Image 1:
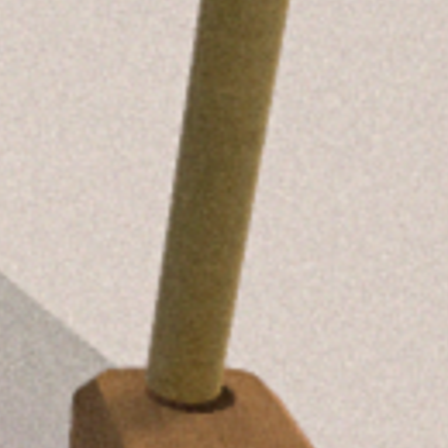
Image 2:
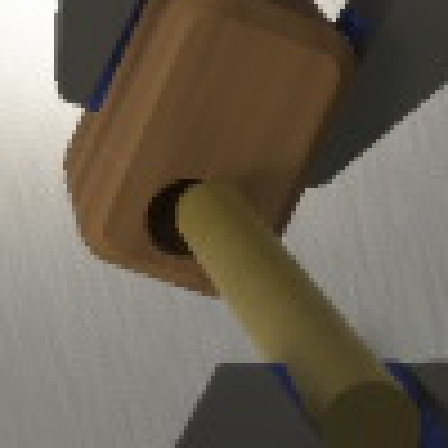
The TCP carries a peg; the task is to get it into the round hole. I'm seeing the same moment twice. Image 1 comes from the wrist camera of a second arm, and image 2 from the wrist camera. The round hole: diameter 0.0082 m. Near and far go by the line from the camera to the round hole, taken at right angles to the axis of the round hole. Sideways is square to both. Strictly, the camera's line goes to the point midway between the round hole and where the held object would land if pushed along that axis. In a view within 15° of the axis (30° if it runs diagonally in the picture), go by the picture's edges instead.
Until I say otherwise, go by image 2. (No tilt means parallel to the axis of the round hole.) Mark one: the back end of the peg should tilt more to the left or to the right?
left

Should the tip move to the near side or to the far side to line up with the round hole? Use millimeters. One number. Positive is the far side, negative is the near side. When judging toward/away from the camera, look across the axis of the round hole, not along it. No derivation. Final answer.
0.3

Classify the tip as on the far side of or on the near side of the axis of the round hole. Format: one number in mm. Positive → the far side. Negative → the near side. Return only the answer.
-0.3

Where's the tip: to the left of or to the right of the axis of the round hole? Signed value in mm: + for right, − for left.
2.1

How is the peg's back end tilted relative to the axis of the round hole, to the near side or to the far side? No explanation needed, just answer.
Near side

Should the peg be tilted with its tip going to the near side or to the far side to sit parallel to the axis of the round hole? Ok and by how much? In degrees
5.5 degrees to the near side
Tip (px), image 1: (182, 381)
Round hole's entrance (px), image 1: (189, 393)
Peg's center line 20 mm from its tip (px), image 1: (216, 173)
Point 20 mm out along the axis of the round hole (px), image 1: (211, 180)
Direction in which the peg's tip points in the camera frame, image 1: [-0.05, 0.89, 0.46]
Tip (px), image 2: (211, 214)
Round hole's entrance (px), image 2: (188, 218)
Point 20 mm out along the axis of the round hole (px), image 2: (226, 310)
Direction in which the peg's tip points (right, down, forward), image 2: [-0.08, -0.20, 0.98]
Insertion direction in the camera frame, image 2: [-0.06, -0.31, 0.95]
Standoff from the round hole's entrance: 2.0 mm
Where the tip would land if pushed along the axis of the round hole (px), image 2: (207, 206)
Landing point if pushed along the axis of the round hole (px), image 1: (180, 401)
